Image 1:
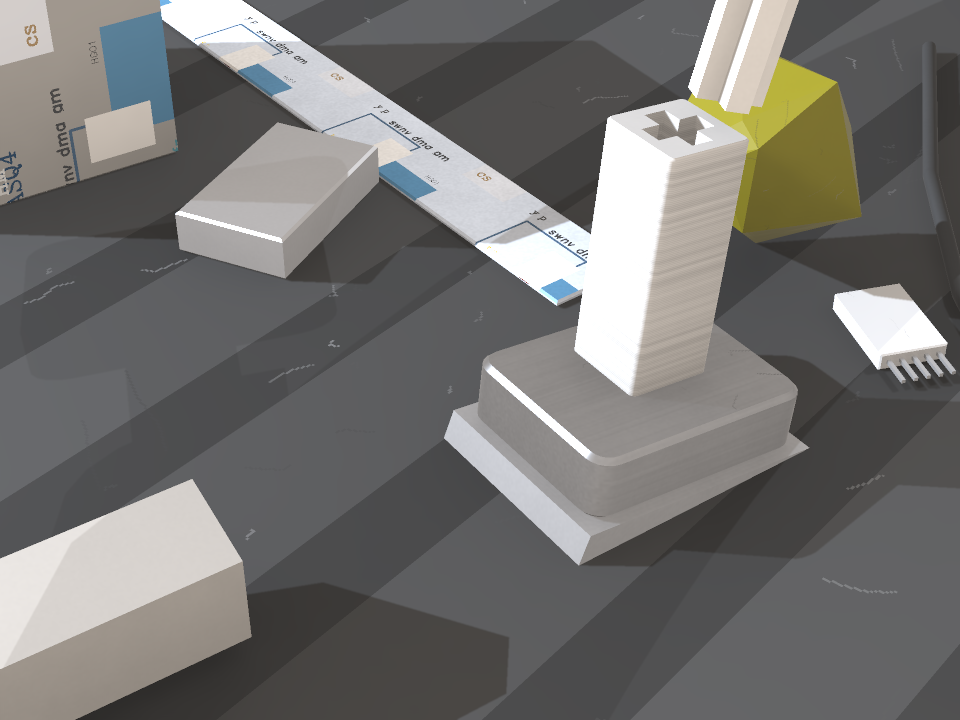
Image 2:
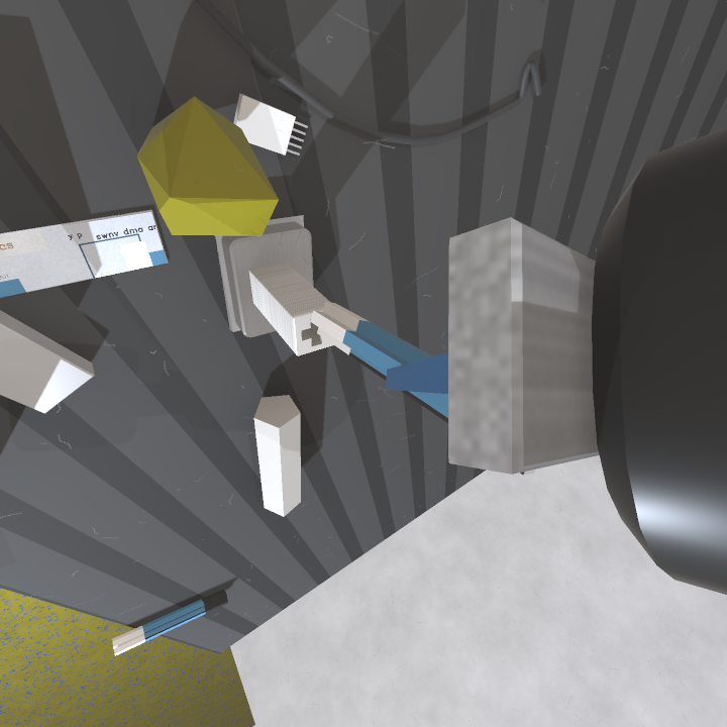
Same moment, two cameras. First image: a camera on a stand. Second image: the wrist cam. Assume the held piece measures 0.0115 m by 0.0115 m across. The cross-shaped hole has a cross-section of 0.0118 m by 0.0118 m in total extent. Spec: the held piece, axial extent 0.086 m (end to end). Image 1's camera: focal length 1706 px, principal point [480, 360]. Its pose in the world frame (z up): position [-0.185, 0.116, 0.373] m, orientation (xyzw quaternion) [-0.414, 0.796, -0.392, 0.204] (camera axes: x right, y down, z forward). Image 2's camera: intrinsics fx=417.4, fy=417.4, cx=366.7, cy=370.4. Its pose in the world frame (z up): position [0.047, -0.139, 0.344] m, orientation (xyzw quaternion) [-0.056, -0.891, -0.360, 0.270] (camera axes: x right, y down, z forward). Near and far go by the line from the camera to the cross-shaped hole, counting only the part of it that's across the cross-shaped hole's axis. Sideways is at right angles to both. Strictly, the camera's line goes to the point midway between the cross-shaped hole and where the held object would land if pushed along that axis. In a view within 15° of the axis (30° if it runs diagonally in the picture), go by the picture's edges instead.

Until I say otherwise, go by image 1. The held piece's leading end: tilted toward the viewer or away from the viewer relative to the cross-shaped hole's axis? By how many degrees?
4 degrees toward

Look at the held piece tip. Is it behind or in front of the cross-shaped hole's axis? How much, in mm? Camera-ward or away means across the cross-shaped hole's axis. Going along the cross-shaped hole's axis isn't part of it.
4.1 mm behind

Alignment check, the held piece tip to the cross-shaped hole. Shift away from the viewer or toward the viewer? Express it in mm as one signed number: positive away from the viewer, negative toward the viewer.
-4.1

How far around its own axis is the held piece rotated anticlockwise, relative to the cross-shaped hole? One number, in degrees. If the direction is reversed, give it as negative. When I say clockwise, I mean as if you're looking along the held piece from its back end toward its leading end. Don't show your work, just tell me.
-23

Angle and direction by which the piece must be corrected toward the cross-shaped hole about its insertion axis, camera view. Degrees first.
23° counterclockwise

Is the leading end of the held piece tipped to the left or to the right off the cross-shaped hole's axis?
left
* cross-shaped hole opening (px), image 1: [678, 127]
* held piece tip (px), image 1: [725, 97]
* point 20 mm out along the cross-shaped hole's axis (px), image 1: [698, 9]
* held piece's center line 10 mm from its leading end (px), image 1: [744, 39]
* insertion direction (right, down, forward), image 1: [-0.09, 0.83, 0.56]
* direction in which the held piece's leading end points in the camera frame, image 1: [-0.23, 0.83, 0.50]
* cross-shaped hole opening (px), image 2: [316, 331]
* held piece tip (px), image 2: [326, 318]
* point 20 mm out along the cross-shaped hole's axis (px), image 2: [343, 359]
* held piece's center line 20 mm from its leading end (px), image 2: [357, 337]
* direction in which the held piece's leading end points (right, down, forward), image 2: [-0.56, -0.39, 0.73]
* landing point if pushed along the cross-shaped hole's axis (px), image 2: [320, 312]
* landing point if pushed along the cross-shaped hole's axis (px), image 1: [720, 123]

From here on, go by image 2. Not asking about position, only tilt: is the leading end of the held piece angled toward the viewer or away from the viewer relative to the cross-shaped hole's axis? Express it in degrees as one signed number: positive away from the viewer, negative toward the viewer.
5

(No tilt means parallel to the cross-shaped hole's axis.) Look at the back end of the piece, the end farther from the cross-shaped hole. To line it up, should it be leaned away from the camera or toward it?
Away
